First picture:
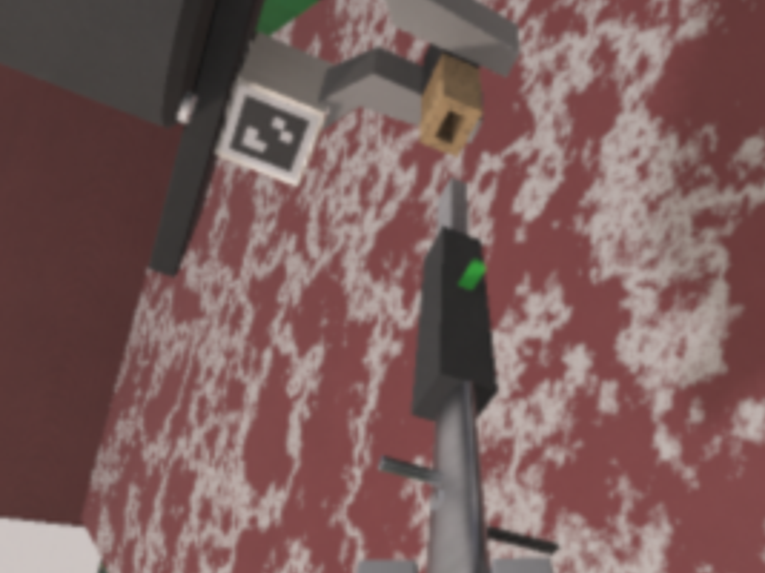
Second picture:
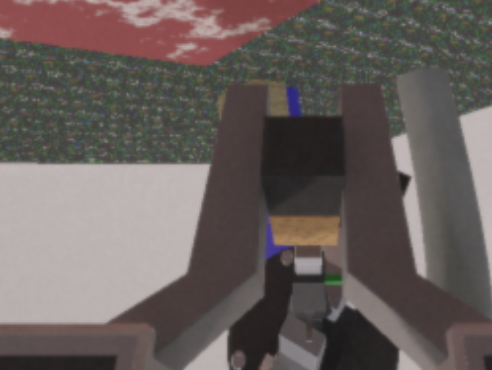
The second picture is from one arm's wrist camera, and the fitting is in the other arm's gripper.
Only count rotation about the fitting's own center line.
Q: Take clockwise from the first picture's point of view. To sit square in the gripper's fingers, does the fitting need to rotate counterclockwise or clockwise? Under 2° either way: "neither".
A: counterclockwise

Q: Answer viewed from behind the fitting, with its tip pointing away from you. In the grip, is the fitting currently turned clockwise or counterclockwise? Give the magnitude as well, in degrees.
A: 27° clockwise

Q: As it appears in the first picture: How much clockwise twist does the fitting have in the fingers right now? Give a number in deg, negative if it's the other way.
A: 27

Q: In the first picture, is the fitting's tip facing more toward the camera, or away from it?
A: away
